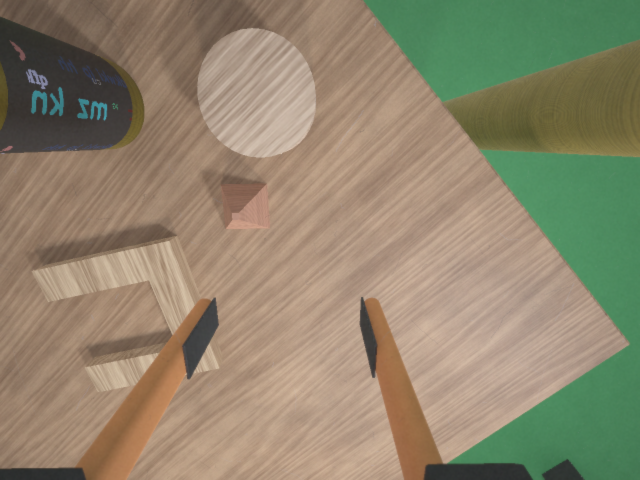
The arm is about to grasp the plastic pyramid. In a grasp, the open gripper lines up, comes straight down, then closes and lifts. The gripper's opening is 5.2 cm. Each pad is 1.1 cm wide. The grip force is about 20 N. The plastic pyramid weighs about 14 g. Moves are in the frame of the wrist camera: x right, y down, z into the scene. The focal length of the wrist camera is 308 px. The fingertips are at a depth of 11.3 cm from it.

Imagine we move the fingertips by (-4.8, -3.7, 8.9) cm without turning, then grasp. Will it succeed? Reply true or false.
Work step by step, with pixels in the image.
Open fingertips: (190, 223) and (269, 223)
Their height above the table: 3.8 cm
Way in: clear.
Between the pads: nothing. They close 0.6 cm short of it.
Answer: false
